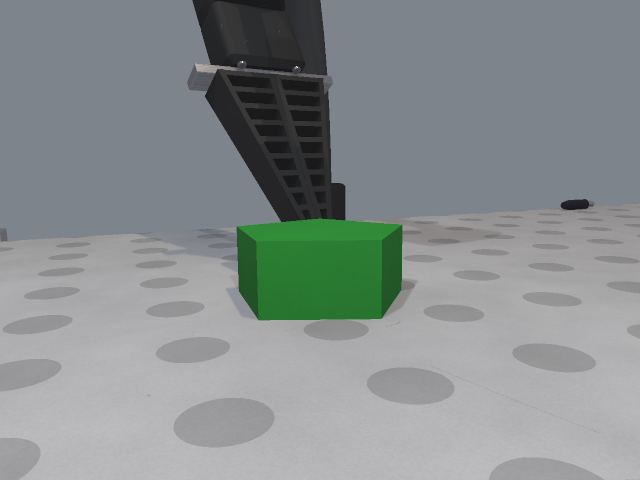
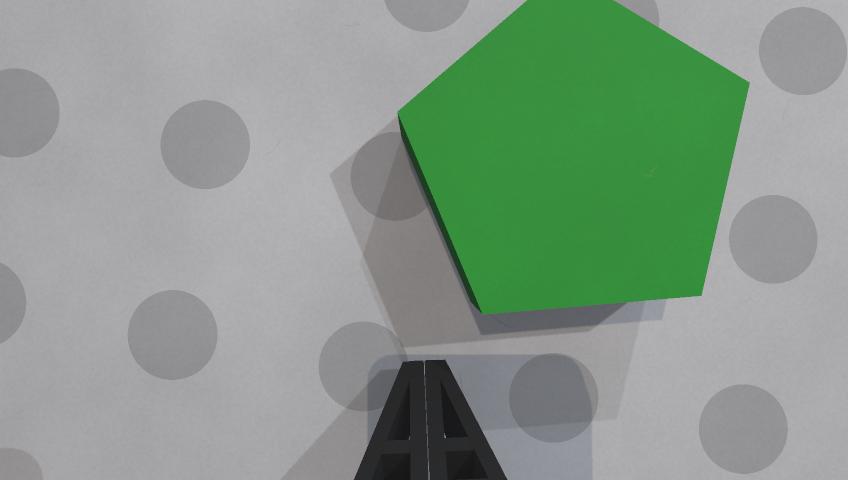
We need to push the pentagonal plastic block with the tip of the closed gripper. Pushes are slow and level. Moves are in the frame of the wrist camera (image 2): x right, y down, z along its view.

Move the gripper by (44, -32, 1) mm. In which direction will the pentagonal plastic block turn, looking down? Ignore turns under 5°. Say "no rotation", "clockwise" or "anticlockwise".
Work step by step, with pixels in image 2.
The push goes from (425, 383) to (618, 242).
In image 2, it goes mostly right.
The center of mass is at (562, 164). Projected to the push's height, it's at (554, 169).
The push's line passes below the center of mass.
Pushing right, below the center of mass, turns it counterclockwise.
Answer: anticlockwise
